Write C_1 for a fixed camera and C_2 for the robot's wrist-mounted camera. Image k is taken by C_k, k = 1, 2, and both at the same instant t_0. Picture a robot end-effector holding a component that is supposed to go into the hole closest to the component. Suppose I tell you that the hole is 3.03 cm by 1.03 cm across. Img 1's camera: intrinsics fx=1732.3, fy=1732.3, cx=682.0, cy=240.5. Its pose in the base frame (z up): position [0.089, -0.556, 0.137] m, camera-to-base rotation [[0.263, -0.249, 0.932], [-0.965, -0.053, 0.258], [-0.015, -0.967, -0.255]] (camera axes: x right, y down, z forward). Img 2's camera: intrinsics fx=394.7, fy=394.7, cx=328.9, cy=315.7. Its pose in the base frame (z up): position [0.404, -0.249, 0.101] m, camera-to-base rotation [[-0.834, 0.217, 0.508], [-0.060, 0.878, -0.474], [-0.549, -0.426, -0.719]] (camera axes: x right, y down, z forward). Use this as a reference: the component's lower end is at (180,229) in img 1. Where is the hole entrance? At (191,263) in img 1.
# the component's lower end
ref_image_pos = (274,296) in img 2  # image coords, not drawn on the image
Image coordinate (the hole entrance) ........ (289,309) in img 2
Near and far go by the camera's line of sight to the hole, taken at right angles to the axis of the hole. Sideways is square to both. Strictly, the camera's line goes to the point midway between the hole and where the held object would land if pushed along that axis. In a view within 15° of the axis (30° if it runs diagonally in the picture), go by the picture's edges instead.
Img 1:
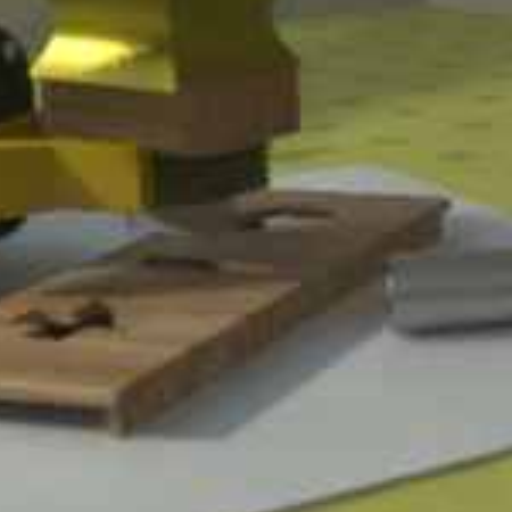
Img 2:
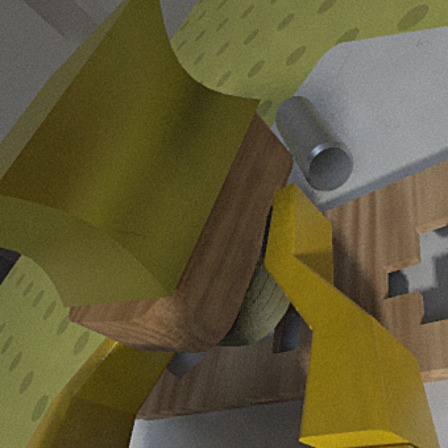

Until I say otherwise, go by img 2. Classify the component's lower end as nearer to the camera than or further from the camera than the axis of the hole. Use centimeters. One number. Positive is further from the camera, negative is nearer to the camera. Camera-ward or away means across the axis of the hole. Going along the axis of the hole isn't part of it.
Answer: -0.23
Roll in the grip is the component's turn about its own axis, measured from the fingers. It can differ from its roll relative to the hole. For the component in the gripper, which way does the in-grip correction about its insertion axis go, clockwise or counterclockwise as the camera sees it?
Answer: counterclockwise
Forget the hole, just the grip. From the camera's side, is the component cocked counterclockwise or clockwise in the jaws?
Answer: clockwise
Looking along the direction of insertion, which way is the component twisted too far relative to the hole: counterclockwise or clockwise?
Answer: clockwise
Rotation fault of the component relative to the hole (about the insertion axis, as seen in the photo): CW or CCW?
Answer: CW
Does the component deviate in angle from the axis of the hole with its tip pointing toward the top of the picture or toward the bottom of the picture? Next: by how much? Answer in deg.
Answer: down, 1°
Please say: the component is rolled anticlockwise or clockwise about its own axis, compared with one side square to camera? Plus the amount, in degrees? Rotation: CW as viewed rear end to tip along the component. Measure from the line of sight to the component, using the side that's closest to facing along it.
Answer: anticlockwise, 28°
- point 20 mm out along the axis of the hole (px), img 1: (184,190)
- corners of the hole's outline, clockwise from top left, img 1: (129,265), (151,255), (252,261), (232,272)
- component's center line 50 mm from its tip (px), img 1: (167,39)
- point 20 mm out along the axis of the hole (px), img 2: (246,280)
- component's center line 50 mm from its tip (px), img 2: (126,186)
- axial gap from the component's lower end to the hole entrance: 0.99 cm
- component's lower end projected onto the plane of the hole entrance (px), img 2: (294,310)
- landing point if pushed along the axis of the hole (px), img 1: (183,265)
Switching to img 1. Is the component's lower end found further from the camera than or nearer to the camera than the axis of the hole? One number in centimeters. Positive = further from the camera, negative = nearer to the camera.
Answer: -0.15
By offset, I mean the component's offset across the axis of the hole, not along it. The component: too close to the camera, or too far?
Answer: Too close
